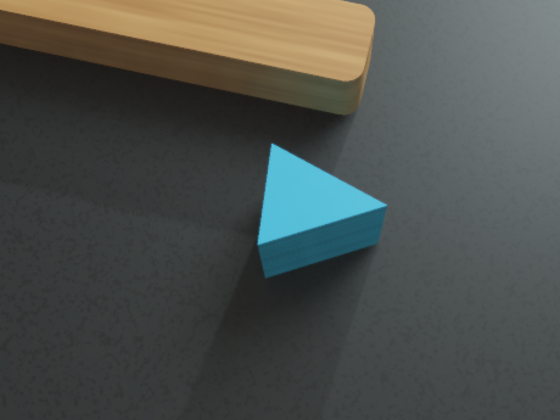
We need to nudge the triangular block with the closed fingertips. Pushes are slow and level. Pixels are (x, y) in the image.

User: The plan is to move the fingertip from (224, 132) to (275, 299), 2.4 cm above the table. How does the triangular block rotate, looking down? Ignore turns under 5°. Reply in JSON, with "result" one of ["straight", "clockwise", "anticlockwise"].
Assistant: {"result": "anticlockwise"}
